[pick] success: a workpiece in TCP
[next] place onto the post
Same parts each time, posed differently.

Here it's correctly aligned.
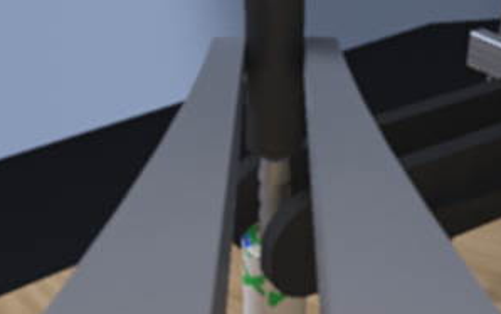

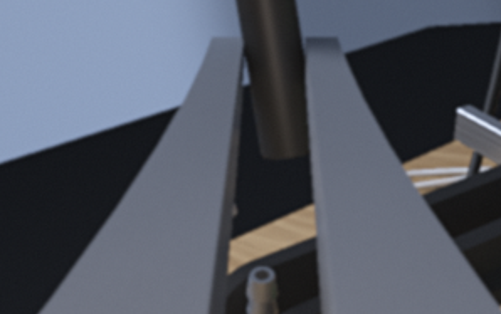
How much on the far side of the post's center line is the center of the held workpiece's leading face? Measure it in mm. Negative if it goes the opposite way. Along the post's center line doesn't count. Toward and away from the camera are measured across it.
-1.0

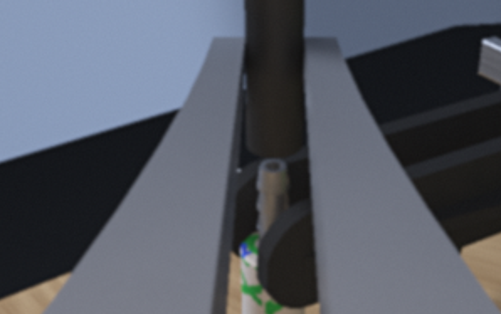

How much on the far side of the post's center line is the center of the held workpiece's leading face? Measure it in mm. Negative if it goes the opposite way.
1.1

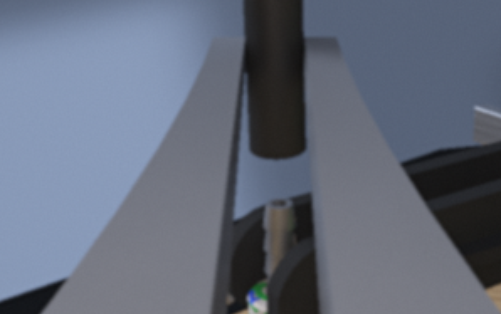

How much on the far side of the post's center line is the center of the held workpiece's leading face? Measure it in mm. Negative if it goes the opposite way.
0.1

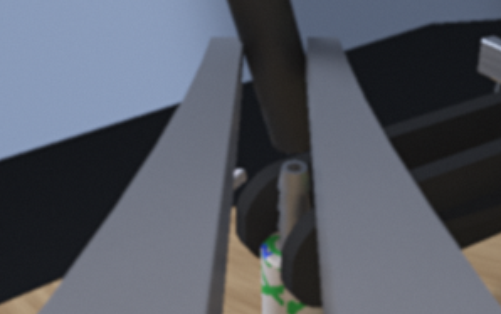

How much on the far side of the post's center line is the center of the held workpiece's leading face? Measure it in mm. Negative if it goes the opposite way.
2.5

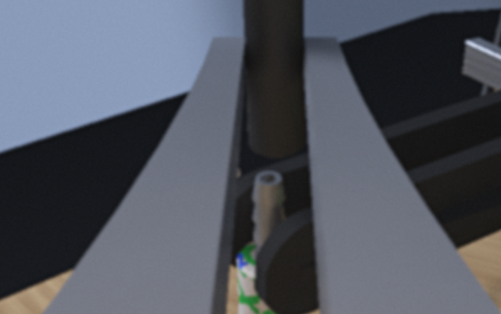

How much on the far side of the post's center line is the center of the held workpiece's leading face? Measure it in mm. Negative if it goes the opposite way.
1.4

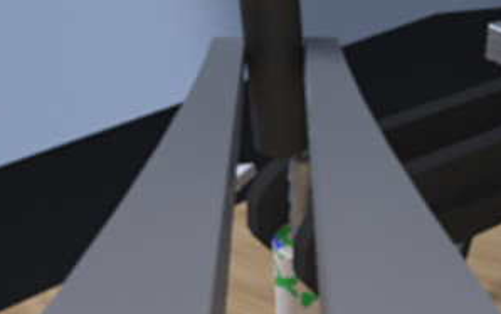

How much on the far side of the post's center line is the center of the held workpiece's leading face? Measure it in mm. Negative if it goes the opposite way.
0.3

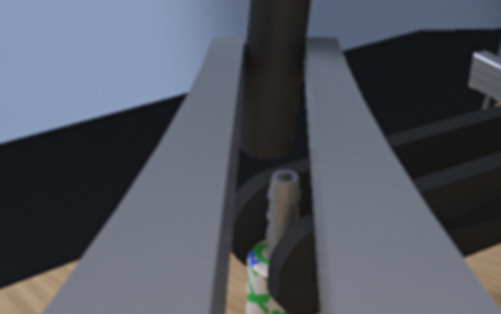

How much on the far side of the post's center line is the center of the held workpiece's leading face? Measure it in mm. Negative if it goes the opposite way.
0.1
